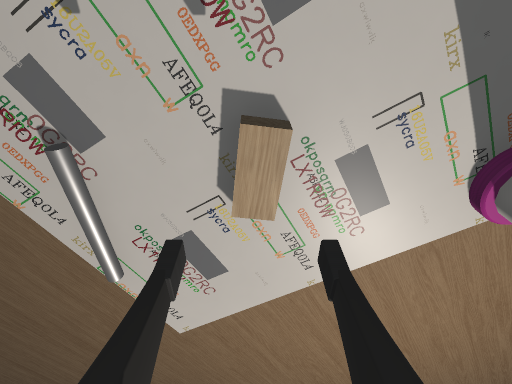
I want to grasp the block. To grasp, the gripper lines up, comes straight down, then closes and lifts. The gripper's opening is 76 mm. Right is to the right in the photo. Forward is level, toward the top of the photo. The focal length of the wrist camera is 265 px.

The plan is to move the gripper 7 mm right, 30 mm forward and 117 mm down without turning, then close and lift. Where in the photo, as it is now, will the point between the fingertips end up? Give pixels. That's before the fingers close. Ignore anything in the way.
(259, 130)

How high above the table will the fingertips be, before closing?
16 mm

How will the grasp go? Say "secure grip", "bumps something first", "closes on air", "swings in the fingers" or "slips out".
secure grip
